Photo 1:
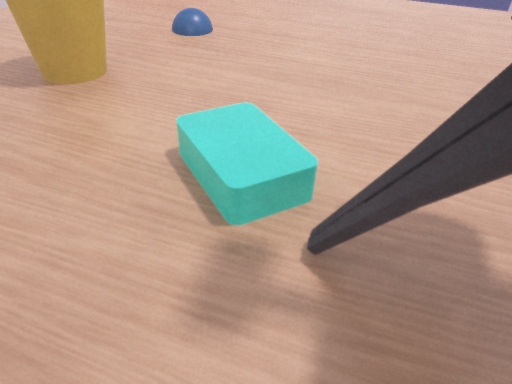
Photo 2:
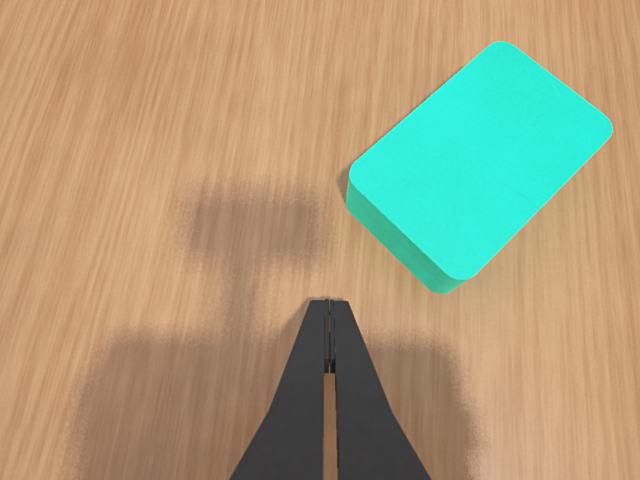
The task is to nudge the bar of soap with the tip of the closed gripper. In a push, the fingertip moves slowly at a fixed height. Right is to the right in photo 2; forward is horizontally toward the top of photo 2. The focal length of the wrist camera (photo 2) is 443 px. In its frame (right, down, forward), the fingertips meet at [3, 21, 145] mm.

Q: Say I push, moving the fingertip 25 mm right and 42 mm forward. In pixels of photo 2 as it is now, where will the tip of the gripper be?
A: [399, 188]

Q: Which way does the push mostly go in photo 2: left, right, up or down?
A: up

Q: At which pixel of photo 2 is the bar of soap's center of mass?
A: [471, 166]

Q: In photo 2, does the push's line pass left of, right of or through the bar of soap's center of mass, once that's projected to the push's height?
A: Left of it

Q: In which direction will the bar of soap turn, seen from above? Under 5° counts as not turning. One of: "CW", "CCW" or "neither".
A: CW
